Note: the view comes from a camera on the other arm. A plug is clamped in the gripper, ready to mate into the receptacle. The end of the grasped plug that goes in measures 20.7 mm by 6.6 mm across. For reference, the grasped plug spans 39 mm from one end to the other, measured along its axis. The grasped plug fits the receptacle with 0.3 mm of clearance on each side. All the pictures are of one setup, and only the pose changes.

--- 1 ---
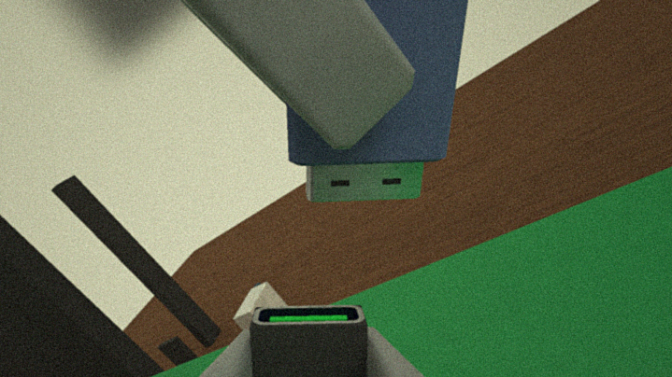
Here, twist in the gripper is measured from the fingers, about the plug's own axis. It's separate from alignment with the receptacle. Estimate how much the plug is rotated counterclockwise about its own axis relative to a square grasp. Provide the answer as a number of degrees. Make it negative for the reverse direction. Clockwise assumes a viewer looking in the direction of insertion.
2

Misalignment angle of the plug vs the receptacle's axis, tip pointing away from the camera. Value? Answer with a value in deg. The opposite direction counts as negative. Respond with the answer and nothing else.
13

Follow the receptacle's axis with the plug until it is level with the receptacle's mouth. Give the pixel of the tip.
[359, 323]

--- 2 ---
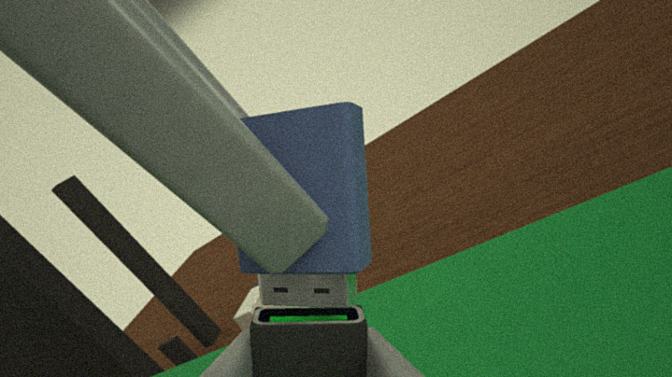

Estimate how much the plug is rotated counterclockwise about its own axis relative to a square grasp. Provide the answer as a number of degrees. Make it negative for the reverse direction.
-22

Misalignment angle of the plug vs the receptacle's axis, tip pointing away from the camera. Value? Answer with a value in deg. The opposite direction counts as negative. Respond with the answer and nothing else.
-6

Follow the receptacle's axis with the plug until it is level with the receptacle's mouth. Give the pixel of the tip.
[308, 314]

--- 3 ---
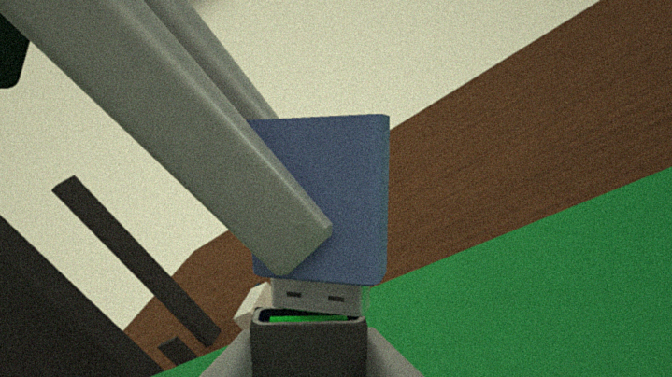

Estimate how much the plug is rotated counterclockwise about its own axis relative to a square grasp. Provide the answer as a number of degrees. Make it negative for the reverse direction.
0

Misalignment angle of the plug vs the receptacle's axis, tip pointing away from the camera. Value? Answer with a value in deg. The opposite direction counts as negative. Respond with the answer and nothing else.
-1

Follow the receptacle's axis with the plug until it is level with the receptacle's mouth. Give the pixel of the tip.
[320, 314]

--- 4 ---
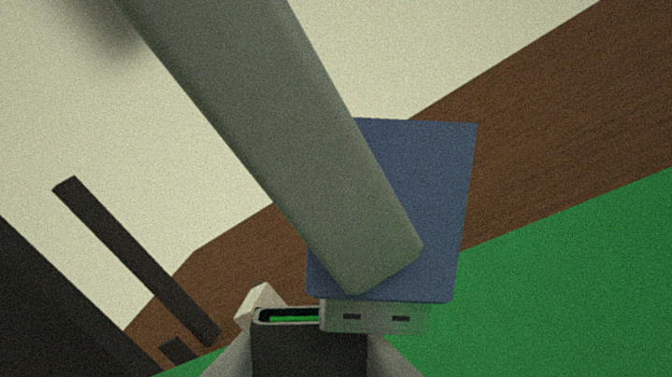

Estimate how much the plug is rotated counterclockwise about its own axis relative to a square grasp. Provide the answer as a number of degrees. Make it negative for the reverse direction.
0

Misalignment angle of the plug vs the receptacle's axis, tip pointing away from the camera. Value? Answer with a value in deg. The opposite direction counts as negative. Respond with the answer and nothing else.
-2

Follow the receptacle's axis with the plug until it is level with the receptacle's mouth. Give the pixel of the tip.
[371, 331]

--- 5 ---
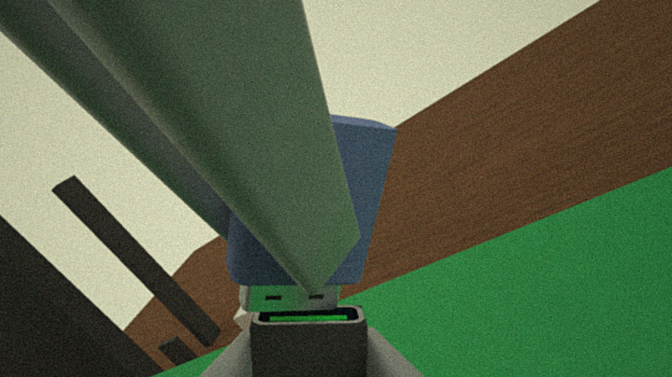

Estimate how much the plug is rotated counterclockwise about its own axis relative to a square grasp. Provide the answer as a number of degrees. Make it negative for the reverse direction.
-29

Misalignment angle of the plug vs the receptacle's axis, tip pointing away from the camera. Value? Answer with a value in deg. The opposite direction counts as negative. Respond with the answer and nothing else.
9

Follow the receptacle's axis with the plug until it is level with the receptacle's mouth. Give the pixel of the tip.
[289, 315]
